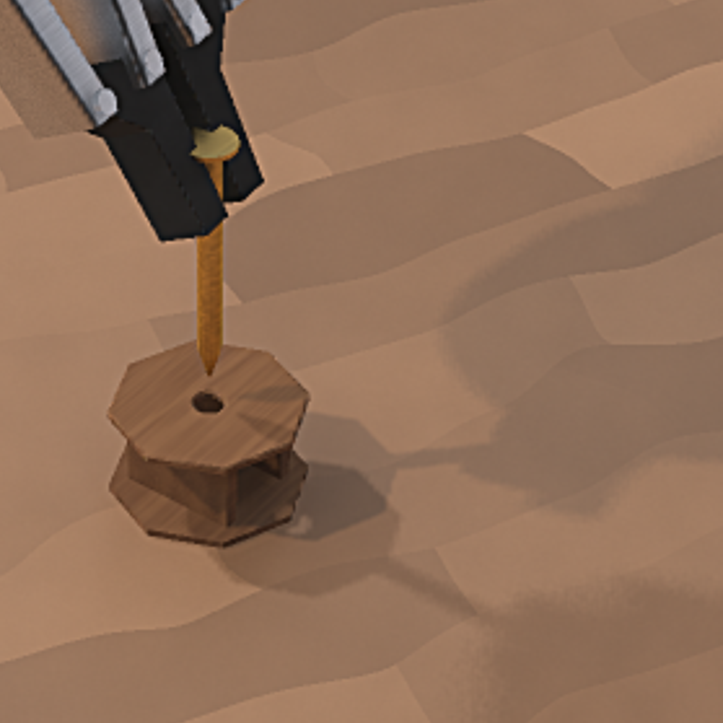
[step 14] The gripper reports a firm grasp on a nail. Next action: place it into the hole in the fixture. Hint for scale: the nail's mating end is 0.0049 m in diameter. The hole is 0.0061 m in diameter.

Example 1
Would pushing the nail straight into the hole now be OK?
Yes. It's lined up and straight, so guide it straight in.
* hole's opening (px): (209, 402)
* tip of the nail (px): (209, 375)
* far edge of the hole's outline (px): (209, 392)
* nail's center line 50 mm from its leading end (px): (209, 165)
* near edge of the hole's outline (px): (209, 412)
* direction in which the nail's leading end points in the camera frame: [-0.01, 0.78, 0.63]
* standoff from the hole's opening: 6.3 mm
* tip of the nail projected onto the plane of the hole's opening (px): (209, 400)
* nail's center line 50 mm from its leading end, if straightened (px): (209, 165)
